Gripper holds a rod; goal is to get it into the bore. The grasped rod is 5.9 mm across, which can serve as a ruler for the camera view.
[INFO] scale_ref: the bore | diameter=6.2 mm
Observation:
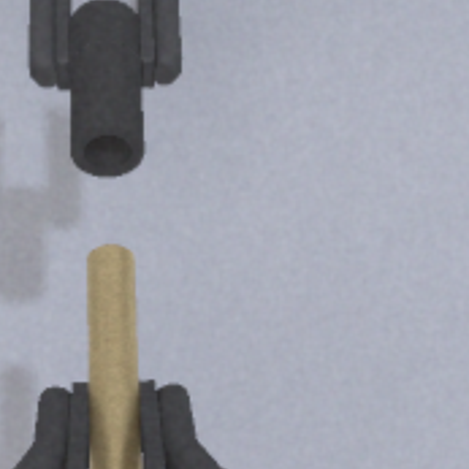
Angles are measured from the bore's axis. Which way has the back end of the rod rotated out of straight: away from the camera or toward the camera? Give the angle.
Away from the camera, 5°
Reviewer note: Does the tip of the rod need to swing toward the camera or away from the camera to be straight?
The tip needs to swing 5° away from the camera.
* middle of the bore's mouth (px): (107, 152)
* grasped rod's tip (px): (110, 254)
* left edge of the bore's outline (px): (83, 152)
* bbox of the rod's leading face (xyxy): [91, 243, 129, 265]
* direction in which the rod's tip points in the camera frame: [-0.02, -0.88, 0.48]
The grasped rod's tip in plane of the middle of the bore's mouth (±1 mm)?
no
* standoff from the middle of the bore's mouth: 1.71 cm
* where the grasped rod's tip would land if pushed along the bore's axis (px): (108, 151)
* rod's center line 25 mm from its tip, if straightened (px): (114, 428)
